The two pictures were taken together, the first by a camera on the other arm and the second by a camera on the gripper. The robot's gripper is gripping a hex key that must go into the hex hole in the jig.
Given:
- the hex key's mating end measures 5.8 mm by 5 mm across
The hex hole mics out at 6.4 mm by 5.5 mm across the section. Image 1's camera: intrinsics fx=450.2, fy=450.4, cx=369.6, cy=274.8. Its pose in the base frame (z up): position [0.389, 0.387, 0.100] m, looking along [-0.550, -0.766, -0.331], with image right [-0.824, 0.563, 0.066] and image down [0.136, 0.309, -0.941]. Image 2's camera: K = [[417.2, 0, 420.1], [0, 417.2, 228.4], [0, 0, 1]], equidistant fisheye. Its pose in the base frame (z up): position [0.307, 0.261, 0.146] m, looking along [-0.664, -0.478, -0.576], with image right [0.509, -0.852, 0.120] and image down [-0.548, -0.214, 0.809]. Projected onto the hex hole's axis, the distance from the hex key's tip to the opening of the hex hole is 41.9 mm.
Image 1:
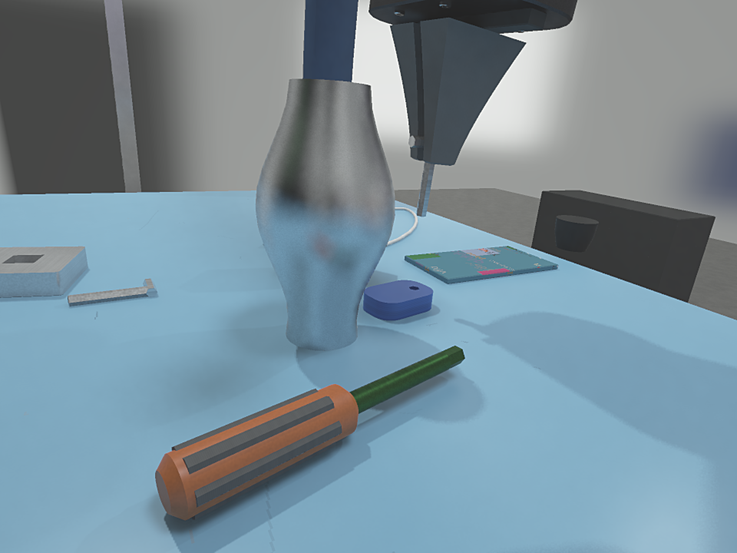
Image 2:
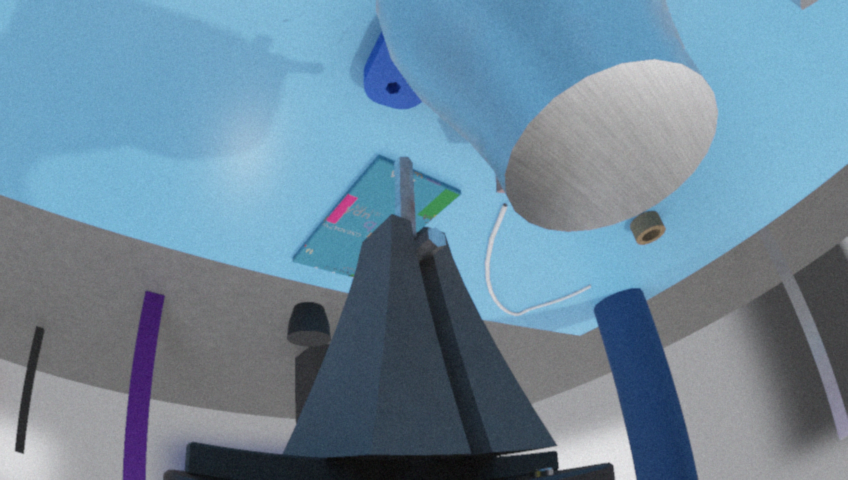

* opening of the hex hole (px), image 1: (414, 288)
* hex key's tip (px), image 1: (420, 215)
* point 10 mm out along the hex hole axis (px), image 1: (415, 271)
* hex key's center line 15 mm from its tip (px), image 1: (425, 188)
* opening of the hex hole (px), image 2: (393, 88)
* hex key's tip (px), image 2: (403, 161)
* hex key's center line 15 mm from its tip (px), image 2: (404, 196)
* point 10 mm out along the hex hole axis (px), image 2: (395, 103)
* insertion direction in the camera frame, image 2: [-0.12, -0.81, 0.58]
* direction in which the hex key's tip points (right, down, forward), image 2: [-0.05, -0.79, 0.61]
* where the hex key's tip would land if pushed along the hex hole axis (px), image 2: (393, 86)
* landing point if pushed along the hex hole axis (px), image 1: (413, 288)
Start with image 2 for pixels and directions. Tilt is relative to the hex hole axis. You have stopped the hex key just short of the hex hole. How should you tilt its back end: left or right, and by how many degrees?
Right, 4.0°
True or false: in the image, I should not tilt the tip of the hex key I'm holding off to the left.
False
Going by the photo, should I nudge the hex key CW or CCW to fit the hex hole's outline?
Nudge it 7.9° CCW.
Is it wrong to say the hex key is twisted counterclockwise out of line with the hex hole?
Yes
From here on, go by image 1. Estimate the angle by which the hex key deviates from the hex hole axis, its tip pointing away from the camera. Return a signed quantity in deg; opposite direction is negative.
3.0
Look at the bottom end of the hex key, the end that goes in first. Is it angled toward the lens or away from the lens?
away
